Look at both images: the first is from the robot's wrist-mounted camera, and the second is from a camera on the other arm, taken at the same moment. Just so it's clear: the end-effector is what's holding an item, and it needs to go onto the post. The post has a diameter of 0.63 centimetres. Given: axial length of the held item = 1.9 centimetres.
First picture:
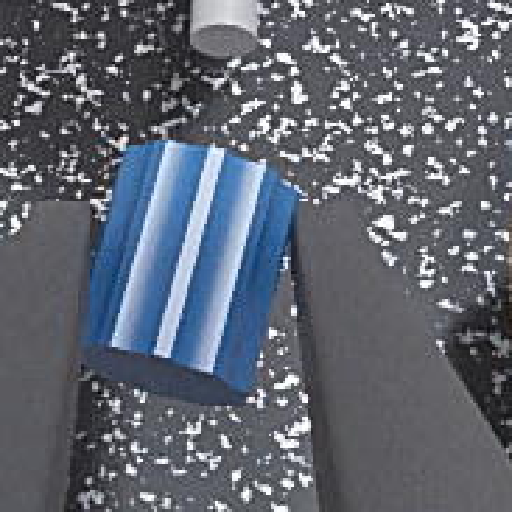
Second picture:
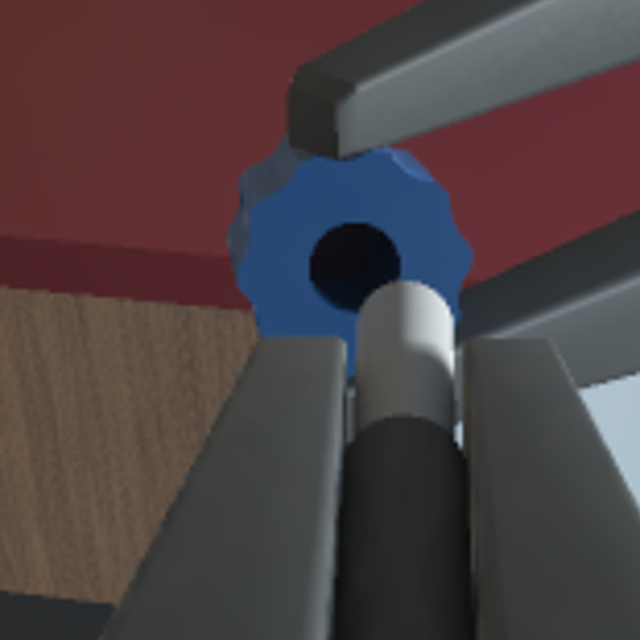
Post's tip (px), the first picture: x=223, y=41
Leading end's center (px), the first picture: x=210, y=178
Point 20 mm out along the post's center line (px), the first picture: x=212, y=239
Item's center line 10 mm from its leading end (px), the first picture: x=183, y=280
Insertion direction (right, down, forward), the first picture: [0.09, -0.90, 0.44]
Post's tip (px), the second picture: x=404, y=325
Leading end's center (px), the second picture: x=354, y=267
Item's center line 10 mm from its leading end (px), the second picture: x=343, y=246
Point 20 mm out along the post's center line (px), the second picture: x=405, y=225
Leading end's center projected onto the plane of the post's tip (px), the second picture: x=351, y=332
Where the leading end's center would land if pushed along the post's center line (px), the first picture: x=217, y=59

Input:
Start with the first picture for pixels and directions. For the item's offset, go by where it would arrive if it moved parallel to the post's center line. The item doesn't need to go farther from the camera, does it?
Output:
No, it doesn't.

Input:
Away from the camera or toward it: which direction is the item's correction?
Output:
Toward the camera.

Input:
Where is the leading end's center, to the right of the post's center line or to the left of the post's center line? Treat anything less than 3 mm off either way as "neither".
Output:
neither

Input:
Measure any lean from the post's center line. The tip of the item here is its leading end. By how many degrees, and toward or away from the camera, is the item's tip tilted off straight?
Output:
6 degrees, toward the camera.

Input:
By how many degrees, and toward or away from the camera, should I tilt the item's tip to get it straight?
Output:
6 degrees, away from the camera.

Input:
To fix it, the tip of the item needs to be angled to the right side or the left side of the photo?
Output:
It needs to be angled to the left side.

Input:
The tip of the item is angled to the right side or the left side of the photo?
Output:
It is angled to the right side.

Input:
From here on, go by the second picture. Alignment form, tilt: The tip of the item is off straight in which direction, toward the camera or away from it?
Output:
The tip is off straight by 11° toward the camera.

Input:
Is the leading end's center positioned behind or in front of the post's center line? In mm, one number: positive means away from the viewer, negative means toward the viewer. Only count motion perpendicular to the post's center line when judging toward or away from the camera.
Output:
1

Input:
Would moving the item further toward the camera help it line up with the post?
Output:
Yes
